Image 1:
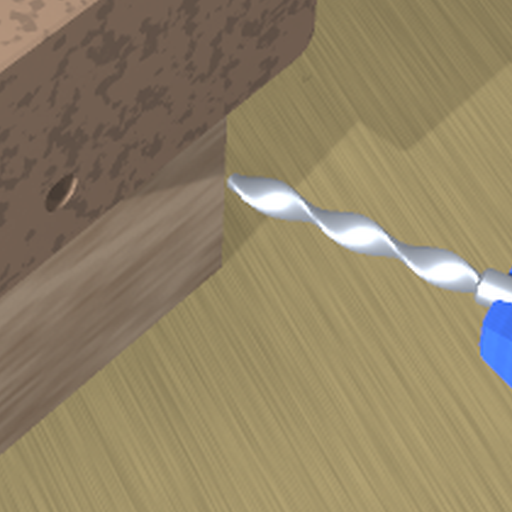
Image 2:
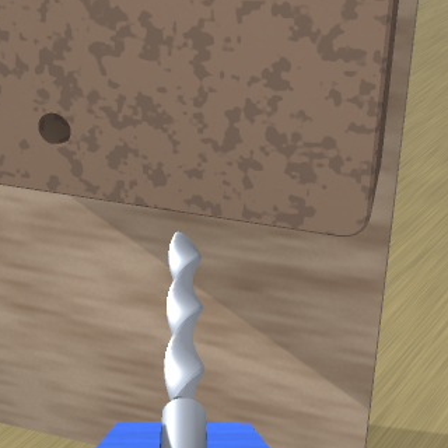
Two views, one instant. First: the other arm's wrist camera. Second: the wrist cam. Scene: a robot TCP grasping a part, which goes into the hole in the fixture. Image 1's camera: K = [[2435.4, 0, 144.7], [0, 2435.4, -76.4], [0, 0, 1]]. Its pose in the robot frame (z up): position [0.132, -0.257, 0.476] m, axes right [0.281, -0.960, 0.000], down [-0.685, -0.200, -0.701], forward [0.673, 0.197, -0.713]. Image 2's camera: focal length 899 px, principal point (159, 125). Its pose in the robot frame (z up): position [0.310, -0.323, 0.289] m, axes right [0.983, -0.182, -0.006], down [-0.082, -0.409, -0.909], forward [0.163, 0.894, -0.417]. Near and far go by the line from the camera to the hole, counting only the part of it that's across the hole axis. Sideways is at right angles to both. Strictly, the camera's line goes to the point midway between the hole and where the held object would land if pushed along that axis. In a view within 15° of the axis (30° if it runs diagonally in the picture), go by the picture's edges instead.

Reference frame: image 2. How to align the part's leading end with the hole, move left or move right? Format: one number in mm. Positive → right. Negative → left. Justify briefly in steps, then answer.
Leading end at (185, 243), hole at (54, 129)
Gap along the axis ≈ 8.2 mm
Pushed straight in, it lands at (199, 217)
Its miss has a component of 169.0 px right
Scale that way ≈ 6.27 px/mm
Offset = 169.0 / 6.27 = 27.0 mm
Answer: -27.0

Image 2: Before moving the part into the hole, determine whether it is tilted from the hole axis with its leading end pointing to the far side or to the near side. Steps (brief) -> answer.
Leading end at (185, 243)
30 mm back along its center line: (184, 375)
If it were straight, that would be at (117, 370)
The difference has a component of 29.2 px to the near side
At about 6.25 px/mm, that's 29.2 / 6.25 = 4.7 mm
Its back end leans asin(4.7 / 30) = 9° that way, so its leading end points to the far side
Answer: far side
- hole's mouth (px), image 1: (60, 193)
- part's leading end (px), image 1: (233, 181)
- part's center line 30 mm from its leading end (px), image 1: (436, 265)
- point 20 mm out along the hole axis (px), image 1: (172, 281)
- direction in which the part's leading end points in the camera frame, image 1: [-0.88, -0.34, 0.34]
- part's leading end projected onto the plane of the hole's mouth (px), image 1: (189, 148)

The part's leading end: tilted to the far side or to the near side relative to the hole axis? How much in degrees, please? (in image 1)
near side, 8°

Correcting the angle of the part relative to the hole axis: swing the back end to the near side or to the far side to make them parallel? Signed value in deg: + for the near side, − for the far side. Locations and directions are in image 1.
8

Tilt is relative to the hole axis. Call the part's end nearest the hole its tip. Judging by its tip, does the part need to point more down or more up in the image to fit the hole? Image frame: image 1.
up
